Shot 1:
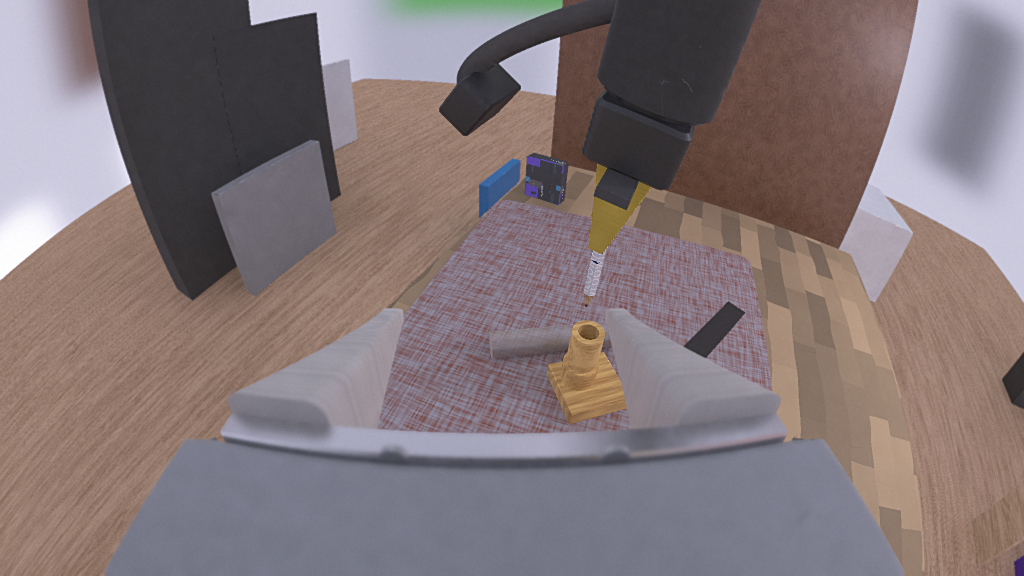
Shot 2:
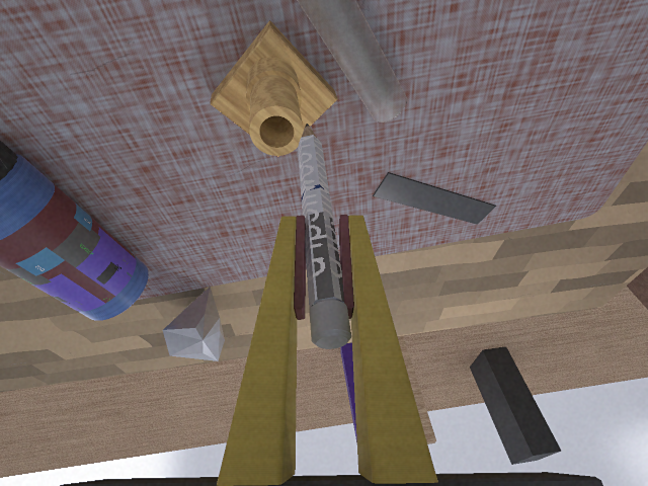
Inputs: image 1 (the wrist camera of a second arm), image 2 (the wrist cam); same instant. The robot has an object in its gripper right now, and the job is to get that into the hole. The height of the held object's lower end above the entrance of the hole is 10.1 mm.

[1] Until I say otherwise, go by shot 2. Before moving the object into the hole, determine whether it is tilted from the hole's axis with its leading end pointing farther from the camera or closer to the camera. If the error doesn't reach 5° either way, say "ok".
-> ok
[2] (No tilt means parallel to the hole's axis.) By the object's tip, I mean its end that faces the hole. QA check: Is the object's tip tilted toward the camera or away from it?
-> The tip is tilted 2° toward the camera.
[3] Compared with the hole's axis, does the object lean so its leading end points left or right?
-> right
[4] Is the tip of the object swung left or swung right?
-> It's swung right.
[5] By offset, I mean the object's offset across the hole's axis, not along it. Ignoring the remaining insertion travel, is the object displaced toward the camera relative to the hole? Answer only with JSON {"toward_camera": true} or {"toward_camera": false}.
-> {"toward_camera": true}
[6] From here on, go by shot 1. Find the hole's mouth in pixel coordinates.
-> (588, 332)
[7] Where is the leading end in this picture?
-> (585, 307)
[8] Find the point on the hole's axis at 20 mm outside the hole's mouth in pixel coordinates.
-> (593, 311)
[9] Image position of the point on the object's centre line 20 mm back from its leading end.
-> (591, 286)
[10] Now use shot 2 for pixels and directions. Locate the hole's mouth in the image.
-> (276, 132)
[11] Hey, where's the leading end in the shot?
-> (307, 124)
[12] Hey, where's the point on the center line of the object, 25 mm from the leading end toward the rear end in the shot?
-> (311, 161)
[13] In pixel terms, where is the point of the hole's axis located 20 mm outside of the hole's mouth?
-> (279, 158)
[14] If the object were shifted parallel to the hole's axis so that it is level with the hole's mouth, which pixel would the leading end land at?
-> (304, 112)
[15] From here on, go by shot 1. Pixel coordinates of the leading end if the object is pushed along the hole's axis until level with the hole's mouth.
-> (583, 317)
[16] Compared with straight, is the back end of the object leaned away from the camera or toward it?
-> Toward the camera
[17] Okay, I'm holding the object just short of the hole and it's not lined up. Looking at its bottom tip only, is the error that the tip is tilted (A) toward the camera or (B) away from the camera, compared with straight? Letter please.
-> B
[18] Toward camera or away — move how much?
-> 13.8 mm toward the camera.
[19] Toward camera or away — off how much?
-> 13.8 mm away from the camera.
